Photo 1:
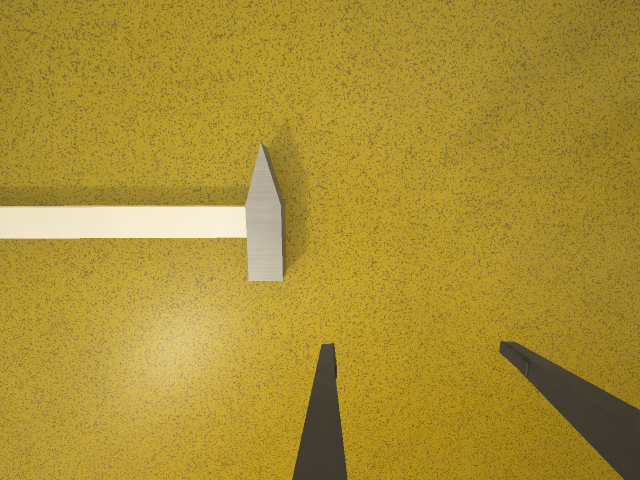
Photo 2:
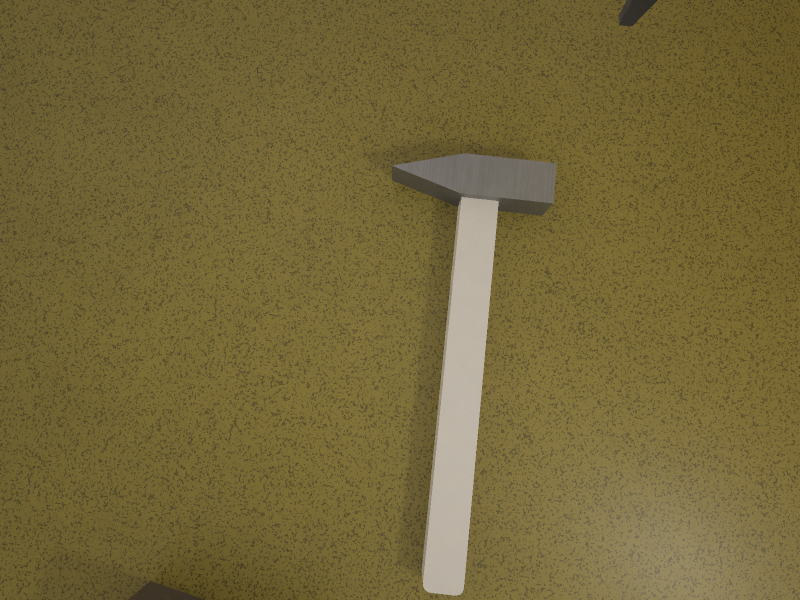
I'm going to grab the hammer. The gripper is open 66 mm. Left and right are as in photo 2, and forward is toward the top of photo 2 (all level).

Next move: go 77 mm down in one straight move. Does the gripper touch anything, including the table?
No.
